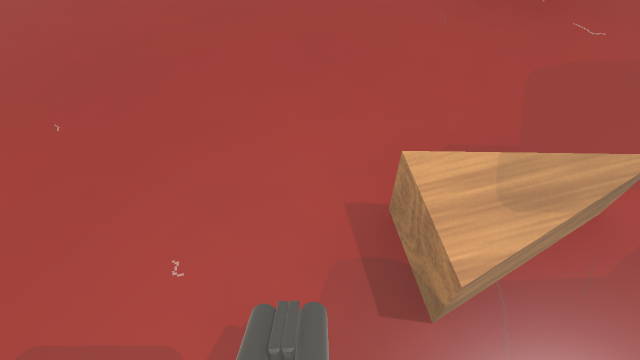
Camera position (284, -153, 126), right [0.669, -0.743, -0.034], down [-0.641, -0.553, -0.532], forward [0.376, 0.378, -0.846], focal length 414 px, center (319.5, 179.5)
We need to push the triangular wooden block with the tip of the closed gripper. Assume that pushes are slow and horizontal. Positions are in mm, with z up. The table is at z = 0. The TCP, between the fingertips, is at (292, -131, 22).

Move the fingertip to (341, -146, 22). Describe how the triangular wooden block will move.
It slides along with almost no turn.
